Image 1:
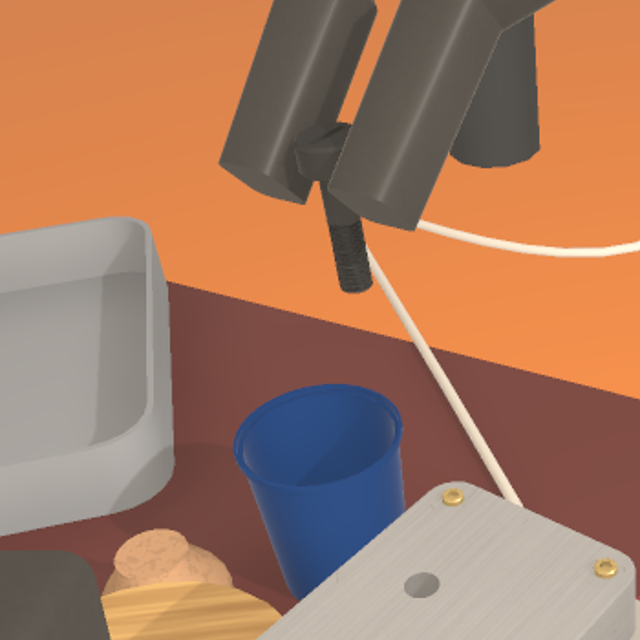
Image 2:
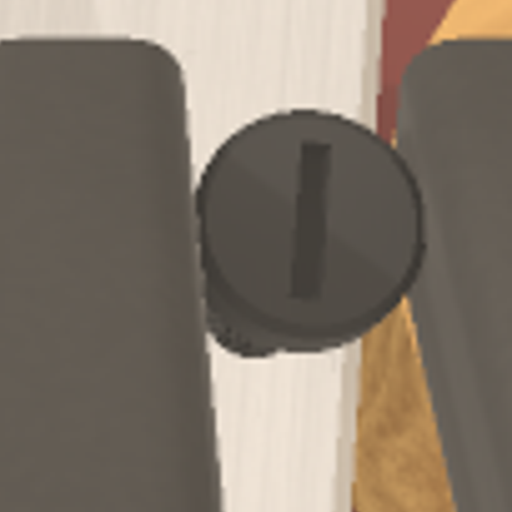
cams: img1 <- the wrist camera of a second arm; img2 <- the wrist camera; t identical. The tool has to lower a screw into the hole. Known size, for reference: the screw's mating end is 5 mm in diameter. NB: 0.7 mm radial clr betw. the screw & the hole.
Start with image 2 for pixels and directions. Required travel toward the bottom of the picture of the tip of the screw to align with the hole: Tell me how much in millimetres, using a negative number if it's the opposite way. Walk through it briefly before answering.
Tip at [251, 311], hole at [134, 417]
Gap along the axis ≈ 60.3 mm
Pushed straight in, it lands at [184, 433]
Its miss has a component of 16.1 px toward the bottom of the picture
Scale that way ≈ 13.19 px/mm
Offset = 16.1 / 13.19 = 1.2 mm
So: -1.2
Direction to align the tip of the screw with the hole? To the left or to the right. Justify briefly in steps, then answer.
Tip at [251, 311], hole at [134, 417]
Gap along the axis ≈ 60.3 mm
Pushed straight in, it lands at [184, 433]
Its miss has a component of 50.3 px to the right
Scale that way ≈ 13.03 px/mm
Offset = 50.3 / 13.03 = 3.9 mm
So: left
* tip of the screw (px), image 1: [356, 285]
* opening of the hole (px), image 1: [421, 585]
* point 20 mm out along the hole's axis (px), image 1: [407, 501]
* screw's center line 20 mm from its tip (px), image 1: [332, 159]
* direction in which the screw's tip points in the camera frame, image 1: [0.06, 0.77, 0.64]
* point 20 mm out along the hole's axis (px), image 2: [144, 385]
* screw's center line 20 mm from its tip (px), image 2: [300, 237]
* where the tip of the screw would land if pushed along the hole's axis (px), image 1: [407, 574]
